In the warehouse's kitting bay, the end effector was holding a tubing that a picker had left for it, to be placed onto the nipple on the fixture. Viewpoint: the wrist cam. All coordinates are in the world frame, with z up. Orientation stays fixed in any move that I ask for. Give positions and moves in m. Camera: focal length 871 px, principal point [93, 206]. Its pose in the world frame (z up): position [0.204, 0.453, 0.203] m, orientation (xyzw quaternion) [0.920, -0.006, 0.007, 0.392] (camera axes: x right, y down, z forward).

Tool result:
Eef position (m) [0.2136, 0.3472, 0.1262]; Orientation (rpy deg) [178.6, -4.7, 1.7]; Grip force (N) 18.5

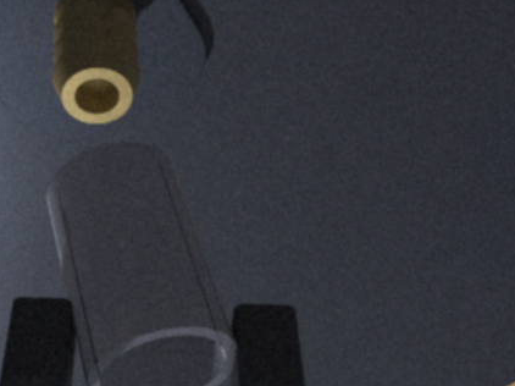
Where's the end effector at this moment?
[0.2136, 0.3472, 0.1262]
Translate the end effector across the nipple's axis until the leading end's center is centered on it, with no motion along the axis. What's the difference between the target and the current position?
[-0.0018, -0.0051, 0.0000]
